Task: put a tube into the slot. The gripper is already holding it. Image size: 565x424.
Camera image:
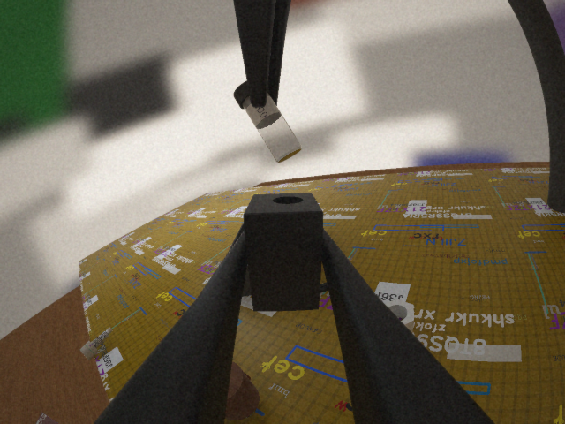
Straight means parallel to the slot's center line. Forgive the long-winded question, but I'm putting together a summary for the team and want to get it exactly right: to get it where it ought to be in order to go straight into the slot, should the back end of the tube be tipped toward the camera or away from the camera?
Toward
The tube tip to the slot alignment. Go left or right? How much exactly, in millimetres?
left, 1.7 mm
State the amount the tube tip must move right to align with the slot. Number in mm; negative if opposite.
-1.7
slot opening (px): (287, 199)
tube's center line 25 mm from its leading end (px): (264, 114)
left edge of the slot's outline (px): (272, 200)
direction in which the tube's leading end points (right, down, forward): [0.50, 0.86, 0.06]
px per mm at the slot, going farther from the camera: 0.5
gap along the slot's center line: 22.1 mm
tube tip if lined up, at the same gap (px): (286, 155)
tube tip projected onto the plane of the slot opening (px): (291, 199)
